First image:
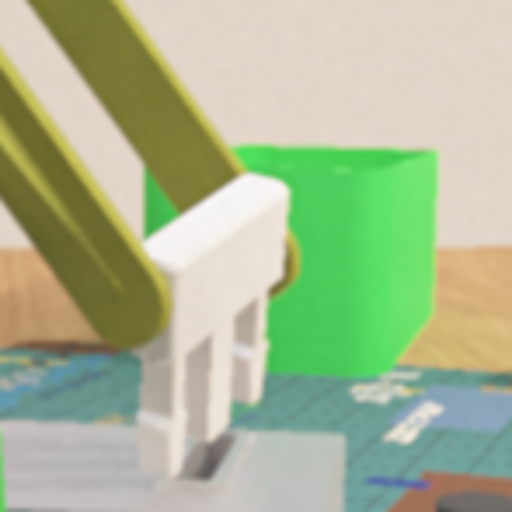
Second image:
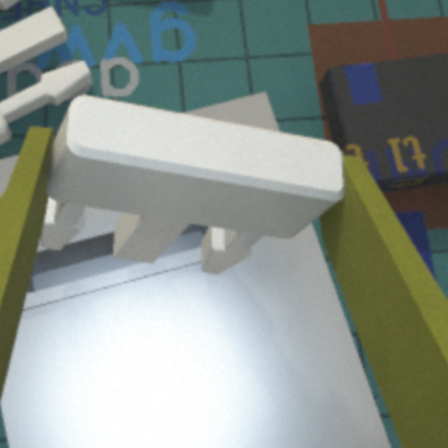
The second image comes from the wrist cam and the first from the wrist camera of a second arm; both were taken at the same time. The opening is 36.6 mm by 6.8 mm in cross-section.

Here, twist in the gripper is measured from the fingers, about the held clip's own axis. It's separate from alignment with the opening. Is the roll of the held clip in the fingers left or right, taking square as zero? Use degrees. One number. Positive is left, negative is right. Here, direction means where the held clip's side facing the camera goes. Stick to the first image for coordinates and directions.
-1
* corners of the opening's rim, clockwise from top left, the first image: (204, 431), (240, 433), (210, 481), (170, 479)
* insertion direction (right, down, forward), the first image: [-0.02, 0.97, 0.23]
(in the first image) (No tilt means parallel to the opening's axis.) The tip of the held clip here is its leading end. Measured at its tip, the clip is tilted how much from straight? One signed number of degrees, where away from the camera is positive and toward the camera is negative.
+18°
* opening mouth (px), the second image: (119, 249)
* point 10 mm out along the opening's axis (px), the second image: (118, 238)
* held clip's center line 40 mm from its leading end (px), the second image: (212, 146)
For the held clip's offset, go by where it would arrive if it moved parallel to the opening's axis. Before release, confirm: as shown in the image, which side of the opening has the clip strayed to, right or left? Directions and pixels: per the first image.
Left
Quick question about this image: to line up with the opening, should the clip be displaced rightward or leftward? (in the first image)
It should be displaced rightward.
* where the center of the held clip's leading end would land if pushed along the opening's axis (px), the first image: (201, 458)
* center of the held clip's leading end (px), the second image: (133, 244)
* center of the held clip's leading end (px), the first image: (202, 430)
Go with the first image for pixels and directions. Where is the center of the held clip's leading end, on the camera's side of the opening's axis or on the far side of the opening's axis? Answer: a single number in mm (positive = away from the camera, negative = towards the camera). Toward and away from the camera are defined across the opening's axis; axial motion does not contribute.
-2.2
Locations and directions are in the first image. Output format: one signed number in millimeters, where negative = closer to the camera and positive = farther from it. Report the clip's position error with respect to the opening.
-2.2
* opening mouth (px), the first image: (207, 455)
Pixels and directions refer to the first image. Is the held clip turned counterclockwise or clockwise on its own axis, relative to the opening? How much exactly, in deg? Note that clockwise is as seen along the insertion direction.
clockwise, 20°
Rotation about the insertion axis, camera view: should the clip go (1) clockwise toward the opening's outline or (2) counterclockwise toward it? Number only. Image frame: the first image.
2
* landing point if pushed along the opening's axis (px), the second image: (133, 249)
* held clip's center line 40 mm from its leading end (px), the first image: (212, 217)
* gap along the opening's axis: 4.9 mm
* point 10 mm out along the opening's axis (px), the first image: (208, 399)
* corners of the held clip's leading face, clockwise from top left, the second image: (44, 213), (220, 241), (220, 275), (40, 247)
